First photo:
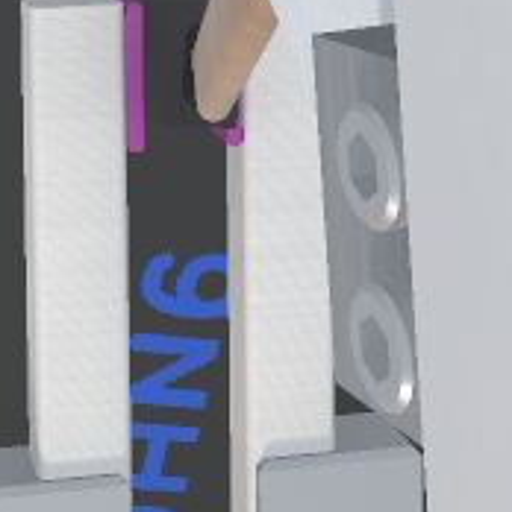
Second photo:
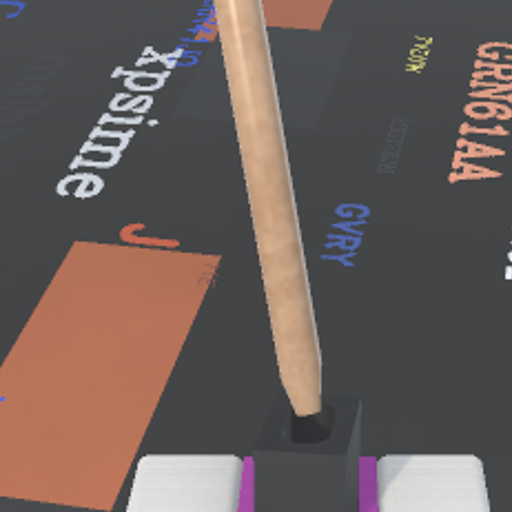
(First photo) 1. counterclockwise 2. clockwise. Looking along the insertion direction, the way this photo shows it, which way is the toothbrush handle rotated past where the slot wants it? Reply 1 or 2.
1
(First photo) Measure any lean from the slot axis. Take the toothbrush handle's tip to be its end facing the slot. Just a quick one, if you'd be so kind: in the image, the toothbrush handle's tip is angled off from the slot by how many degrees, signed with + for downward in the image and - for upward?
+11°
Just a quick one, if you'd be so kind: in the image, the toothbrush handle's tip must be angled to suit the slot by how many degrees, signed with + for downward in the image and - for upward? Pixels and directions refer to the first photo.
-11°
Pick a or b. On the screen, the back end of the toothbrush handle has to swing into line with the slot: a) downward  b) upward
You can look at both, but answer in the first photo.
a
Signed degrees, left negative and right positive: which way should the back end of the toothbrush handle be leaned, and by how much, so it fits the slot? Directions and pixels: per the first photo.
+11°
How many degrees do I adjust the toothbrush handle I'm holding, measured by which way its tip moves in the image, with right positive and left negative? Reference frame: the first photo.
-11°
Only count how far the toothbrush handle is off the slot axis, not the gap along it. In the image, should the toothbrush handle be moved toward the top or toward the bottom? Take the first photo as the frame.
Top
